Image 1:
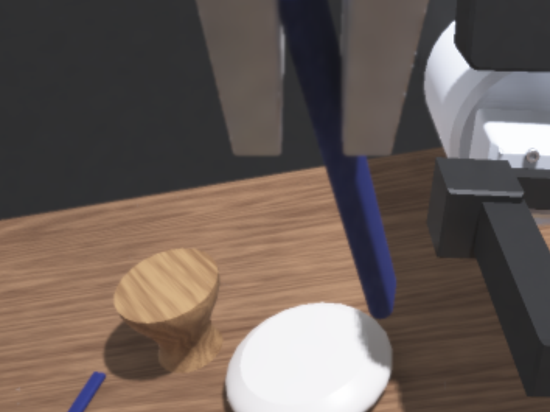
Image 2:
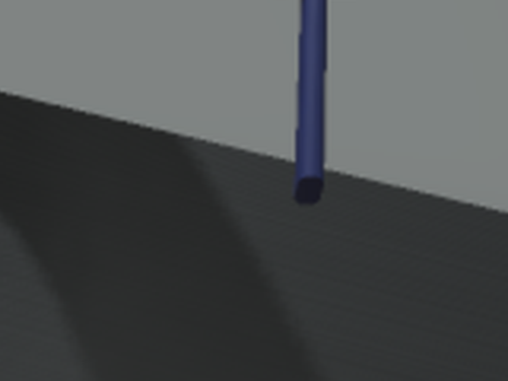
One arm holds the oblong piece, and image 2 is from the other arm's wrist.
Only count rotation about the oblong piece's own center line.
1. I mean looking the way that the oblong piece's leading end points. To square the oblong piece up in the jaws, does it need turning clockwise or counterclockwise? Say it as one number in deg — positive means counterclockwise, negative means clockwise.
10

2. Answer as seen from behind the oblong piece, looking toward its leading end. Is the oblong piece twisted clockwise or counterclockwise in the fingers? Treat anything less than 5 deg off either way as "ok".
clockwise
